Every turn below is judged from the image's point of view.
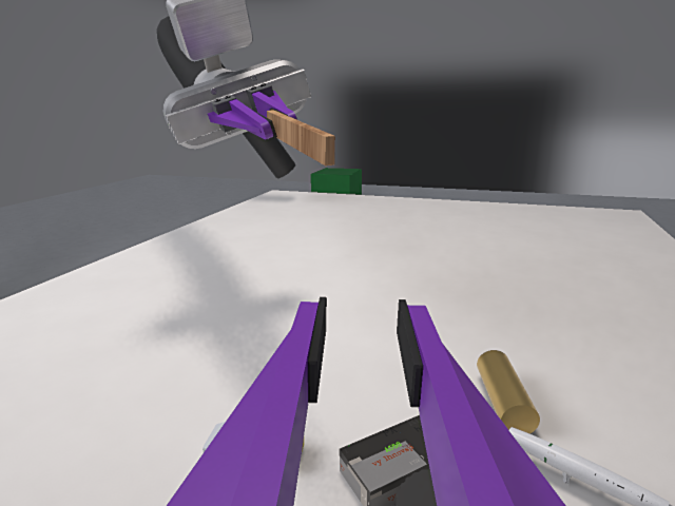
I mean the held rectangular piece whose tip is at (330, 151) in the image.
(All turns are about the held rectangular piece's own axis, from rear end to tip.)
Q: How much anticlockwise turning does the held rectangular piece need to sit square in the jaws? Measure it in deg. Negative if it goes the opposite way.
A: 16
